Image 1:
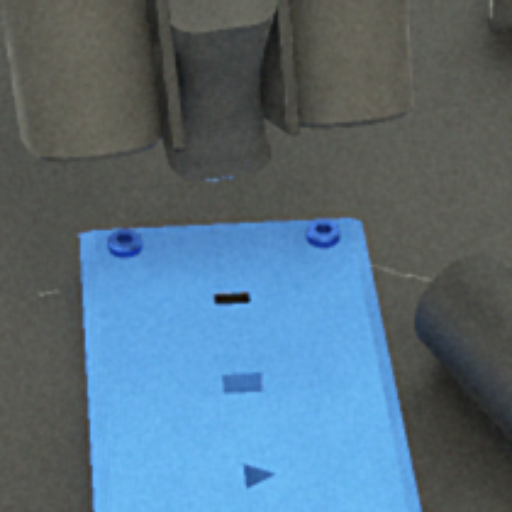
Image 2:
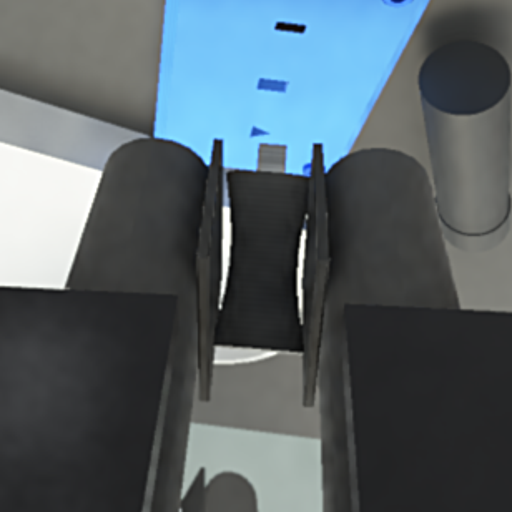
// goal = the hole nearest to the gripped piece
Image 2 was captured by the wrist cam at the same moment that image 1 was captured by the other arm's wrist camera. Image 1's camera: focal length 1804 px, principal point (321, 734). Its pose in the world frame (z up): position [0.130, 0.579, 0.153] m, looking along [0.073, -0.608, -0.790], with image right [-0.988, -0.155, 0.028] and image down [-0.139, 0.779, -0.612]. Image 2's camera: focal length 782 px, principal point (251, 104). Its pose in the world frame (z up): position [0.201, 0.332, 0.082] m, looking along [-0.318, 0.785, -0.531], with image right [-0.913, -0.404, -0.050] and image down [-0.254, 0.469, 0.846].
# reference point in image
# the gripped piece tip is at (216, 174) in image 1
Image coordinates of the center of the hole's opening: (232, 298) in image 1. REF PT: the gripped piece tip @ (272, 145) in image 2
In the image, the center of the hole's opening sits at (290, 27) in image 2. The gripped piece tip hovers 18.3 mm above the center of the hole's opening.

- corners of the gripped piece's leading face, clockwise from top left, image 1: (198, 171), (231, 166), (234, 177), (201, 182)
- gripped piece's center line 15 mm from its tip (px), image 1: (216, 72)
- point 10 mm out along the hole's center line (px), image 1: (230, 228)
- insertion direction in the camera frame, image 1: [-0.03, 0.61, 0.79]
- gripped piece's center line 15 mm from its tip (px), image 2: (263, 262)
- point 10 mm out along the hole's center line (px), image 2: (288, 87)
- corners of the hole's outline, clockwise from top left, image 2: (276, 21), (306, 25), (303, 33), (274, 30)
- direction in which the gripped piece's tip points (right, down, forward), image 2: [0.08, -0.94, 0.32]
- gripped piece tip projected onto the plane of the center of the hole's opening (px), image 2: (277, 32)
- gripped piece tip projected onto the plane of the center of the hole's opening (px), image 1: (219, 307)

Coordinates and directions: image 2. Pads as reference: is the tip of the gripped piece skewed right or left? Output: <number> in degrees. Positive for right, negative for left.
1.9

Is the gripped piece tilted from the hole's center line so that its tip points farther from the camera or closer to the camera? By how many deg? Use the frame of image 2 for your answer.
13.3° closer

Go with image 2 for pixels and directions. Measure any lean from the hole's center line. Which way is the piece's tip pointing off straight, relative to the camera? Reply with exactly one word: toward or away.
toward

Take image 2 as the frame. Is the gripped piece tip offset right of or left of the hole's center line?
left

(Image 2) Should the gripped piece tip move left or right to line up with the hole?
right

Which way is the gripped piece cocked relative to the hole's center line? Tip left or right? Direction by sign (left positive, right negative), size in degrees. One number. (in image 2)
-2.2
